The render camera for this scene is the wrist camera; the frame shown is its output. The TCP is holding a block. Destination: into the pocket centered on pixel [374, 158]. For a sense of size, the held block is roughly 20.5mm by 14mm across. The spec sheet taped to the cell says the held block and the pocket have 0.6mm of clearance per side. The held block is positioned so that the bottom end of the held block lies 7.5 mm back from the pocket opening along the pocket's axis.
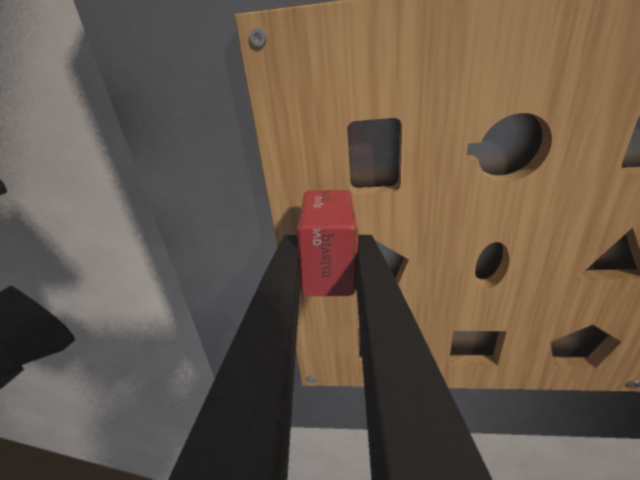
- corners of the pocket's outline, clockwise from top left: [346, 121], [402, 117], [400, 192], [350, 194]
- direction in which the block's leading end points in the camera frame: [0.02, -0.49, 0.87]
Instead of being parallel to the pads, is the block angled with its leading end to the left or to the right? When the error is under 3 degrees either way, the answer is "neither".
neither
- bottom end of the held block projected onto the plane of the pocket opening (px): [329, 210]
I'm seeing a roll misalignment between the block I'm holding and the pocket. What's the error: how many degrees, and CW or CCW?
4.5° CW
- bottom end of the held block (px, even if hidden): [327, 221]
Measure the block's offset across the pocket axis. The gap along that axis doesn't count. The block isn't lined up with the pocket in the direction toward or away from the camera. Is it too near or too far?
Too far
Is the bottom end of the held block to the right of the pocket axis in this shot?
no
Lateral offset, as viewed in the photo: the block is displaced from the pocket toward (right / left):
Left
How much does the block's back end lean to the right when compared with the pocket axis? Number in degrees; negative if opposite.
4.2
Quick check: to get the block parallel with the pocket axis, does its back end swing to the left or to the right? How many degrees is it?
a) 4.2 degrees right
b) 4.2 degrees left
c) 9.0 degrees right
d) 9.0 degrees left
b
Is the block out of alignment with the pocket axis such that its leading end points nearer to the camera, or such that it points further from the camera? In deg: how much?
0.3 degrees further
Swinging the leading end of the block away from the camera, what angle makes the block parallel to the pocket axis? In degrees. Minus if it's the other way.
-0.3
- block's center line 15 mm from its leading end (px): [327, 247]
